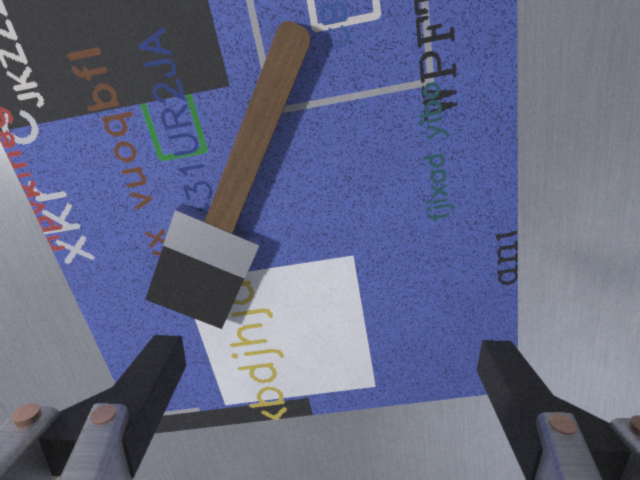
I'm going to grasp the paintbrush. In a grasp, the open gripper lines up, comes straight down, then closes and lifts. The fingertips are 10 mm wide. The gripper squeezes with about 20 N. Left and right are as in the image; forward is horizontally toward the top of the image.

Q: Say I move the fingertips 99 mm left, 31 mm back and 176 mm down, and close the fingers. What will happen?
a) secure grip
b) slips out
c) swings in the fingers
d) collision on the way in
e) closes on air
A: d
